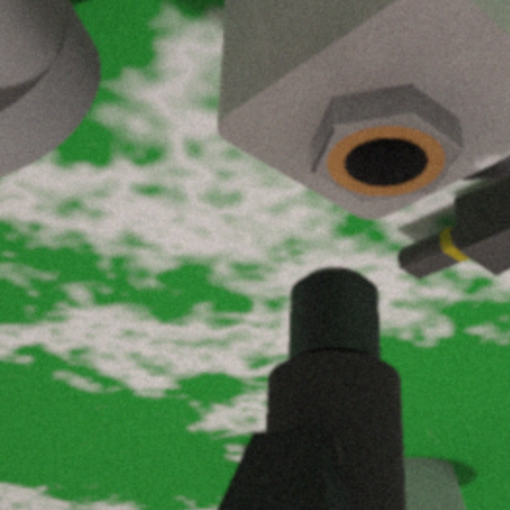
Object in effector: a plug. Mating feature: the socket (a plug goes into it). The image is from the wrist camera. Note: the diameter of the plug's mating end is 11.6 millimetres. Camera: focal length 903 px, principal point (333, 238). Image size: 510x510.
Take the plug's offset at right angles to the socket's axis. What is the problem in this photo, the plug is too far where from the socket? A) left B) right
A

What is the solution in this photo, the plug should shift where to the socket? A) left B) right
B

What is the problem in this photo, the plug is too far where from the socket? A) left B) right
A

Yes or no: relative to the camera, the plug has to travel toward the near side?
Yes

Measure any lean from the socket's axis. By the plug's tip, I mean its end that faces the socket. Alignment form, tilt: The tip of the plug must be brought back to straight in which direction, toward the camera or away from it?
The tip must be brought back 2.0° toward the camera.
